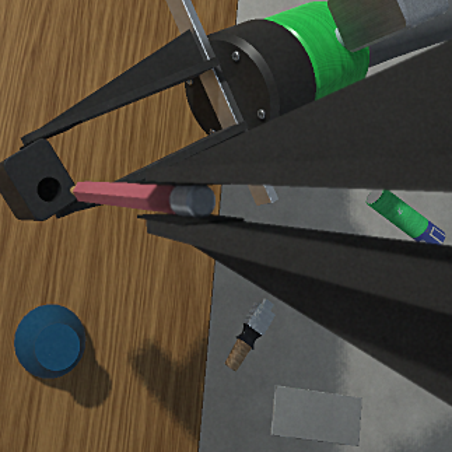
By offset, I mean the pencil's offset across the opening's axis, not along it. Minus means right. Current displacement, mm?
-7.0 mm
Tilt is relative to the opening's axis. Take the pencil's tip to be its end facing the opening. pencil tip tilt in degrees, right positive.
-4
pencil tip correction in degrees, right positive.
4
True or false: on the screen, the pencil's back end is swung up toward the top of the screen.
False
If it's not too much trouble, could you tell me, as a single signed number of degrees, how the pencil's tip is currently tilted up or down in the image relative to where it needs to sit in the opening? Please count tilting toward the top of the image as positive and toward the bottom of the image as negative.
+4°
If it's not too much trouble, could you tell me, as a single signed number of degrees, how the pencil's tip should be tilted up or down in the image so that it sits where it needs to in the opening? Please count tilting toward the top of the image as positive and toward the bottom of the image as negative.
-4°
